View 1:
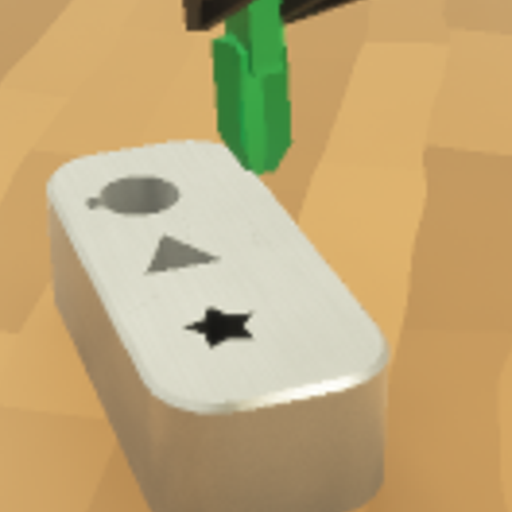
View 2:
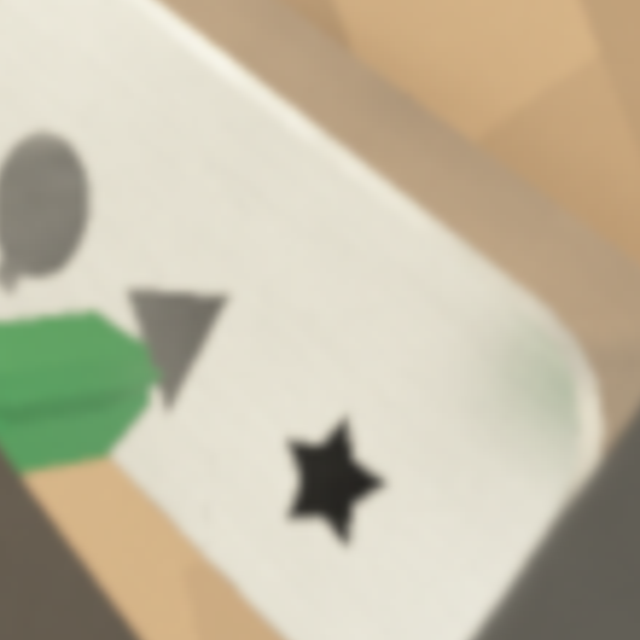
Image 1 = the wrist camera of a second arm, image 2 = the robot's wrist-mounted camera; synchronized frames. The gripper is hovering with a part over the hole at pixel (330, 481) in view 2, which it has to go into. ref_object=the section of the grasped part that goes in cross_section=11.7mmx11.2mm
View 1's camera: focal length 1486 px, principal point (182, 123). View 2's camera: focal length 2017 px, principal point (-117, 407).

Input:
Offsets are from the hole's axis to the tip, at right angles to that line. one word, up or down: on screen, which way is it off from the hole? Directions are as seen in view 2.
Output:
up
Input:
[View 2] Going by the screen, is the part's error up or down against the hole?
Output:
The error is up on the screen.
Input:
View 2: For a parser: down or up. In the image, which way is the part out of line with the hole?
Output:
up
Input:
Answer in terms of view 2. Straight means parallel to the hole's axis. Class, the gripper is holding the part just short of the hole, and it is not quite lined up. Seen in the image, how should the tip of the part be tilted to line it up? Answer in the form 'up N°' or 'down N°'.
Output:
down 6°
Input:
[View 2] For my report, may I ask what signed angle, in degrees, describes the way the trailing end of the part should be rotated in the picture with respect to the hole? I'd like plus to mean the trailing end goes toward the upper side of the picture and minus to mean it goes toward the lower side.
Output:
+6°
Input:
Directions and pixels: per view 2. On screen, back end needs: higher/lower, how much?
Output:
Higher, 6°
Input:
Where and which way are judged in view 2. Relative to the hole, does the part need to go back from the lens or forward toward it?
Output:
Back from the lens, 2 mm.
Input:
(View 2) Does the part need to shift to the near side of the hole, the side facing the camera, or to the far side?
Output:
far
